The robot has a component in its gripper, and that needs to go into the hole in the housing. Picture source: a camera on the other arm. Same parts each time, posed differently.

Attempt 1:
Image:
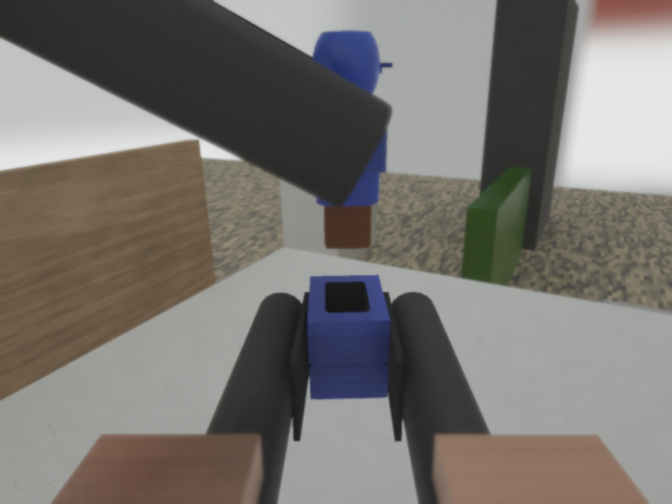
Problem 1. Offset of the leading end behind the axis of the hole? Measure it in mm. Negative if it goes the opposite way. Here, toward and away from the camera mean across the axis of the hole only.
0.0
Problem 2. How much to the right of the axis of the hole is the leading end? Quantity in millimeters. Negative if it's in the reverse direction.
0.0
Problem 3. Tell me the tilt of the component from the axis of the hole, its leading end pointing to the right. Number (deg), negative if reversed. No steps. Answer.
0
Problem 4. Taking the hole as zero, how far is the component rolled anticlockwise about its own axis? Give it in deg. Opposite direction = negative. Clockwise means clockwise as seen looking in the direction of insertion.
0
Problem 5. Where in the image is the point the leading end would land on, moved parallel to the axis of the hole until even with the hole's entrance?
[346, 296]

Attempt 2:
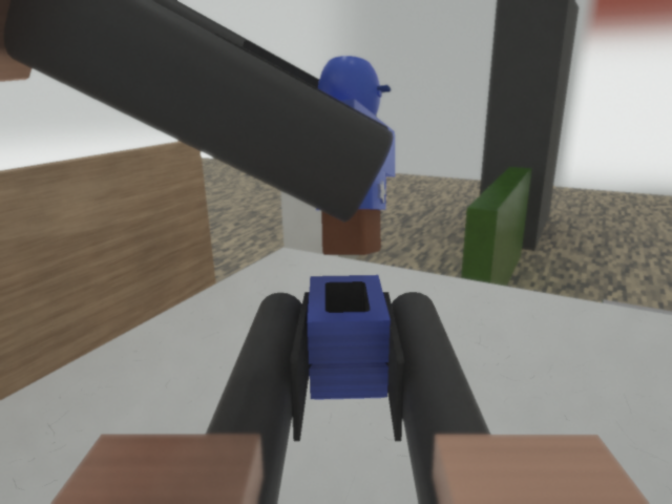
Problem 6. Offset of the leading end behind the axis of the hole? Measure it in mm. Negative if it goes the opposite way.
0.1
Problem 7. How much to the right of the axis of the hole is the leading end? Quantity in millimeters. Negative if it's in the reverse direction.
1.7
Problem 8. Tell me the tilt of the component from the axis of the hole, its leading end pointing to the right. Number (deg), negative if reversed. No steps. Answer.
1
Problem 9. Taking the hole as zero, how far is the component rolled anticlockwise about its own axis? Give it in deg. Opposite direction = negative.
-20
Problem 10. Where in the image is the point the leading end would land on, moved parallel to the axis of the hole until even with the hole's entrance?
[352, 295]

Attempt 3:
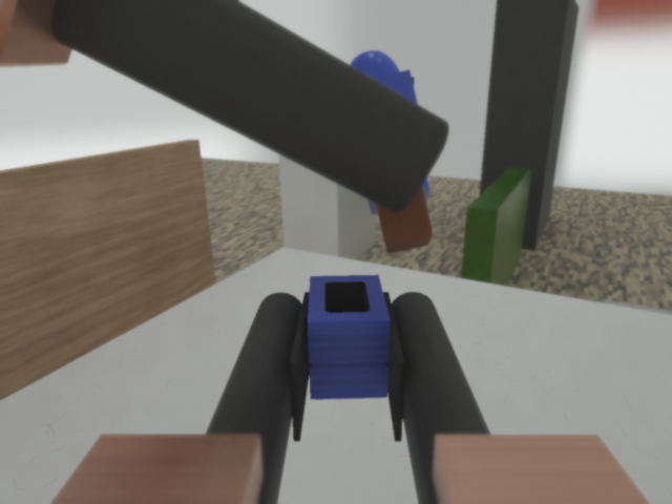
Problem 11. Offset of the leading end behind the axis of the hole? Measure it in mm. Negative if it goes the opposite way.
-5.0
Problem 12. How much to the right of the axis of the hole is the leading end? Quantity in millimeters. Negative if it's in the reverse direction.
15.1
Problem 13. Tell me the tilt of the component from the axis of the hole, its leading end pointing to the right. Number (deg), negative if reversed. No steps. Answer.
13
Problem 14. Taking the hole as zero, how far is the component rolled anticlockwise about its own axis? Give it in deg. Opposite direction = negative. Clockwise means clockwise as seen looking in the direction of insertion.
-6
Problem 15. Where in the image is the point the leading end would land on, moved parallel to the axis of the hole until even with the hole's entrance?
[405, 307]

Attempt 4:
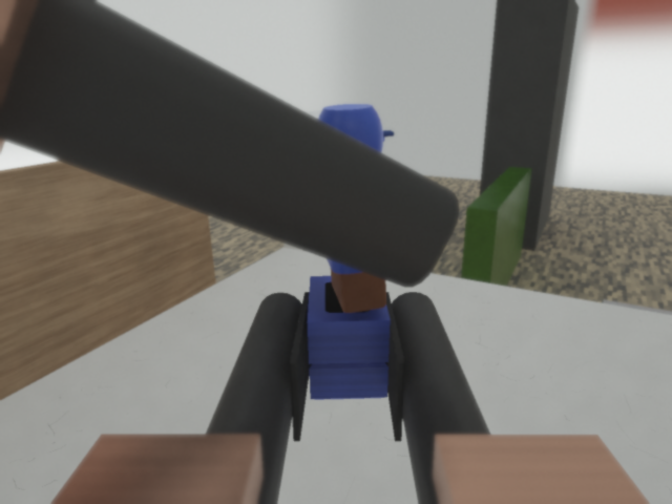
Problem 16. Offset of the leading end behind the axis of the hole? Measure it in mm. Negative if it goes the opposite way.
-3.2
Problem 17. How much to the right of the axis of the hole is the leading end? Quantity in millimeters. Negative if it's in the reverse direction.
3.0
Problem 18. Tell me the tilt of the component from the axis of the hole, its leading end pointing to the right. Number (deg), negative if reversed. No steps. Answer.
3
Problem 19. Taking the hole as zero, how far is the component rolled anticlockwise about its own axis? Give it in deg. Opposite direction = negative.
9
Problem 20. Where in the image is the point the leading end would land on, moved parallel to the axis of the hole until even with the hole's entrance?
[357, 302]

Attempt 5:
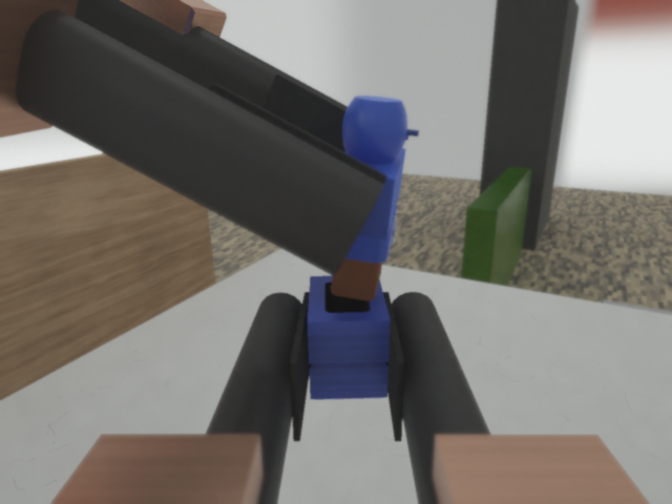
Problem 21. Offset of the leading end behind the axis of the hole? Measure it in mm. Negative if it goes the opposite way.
0.2
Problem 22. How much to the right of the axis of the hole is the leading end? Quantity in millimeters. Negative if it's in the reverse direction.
2.7
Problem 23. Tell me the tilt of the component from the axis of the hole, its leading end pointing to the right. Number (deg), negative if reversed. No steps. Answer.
-6
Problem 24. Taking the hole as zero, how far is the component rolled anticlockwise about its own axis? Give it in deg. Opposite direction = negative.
-12
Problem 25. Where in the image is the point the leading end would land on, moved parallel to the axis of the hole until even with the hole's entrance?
[356, 295]

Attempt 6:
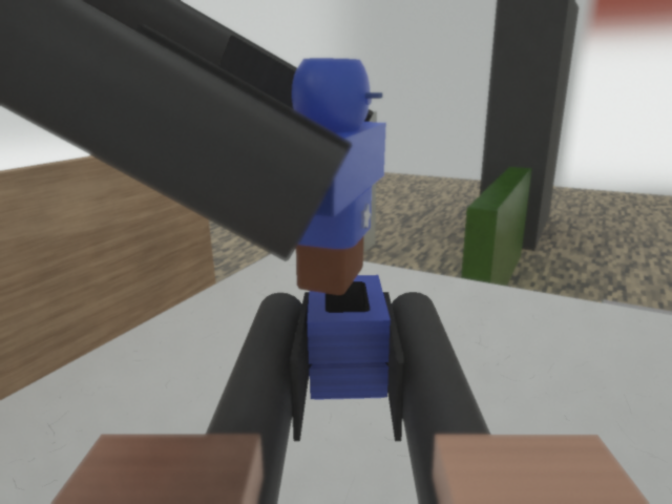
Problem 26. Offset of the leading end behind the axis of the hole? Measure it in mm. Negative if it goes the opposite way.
-13.0
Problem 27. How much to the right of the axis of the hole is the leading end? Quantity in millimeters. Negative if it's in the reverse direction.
-3.6
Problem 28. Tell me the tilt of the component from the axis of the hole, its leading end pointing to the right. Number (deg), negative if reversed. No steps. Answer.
-1
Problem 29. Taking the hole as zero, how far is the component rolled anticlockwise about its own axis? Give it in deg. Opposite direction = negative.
-20
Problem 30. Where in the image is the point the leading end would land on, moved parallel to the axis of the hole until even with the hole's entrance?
[332, 321]

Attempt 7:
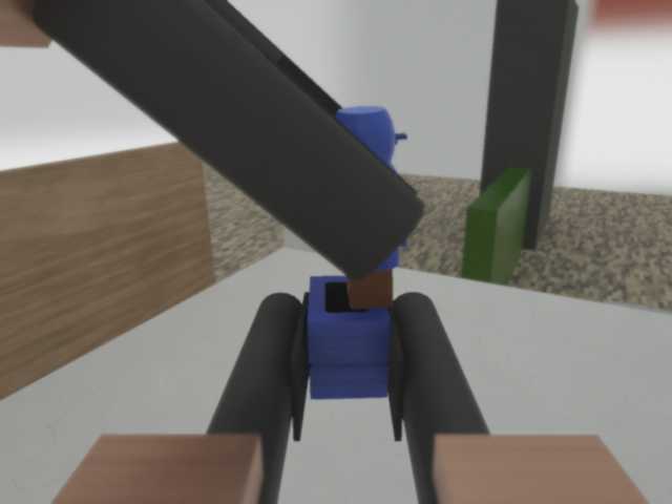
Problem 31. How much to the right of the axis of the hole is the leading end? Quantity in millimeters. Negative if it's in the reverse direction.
5.9
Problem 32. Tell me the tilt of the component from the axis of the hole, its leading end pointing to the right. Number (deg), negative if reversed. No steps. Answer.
3
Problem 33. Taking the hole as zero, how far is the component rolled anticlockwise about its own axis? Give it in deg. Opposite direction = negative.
0
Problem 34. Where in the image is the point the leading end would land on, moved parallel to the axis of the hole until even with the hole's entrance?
[368, 296]

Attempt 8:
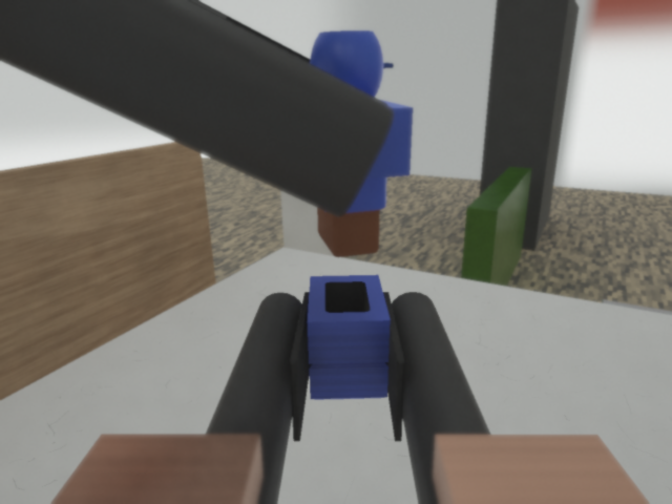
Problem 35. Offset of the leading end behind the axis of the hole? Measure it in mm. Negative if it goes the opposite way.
-4.0
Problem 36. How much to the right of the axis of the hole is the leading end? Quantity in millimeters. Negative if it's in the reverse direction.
0.2
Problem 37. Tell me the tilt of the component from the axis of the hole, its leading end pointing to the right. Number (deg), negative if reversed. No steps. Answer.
0
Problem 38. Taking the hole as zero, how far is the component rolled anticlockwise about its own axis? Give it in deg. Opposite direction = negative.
14
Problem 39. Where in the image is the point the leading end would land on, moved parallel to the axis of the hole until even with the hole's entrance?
[347, 303]
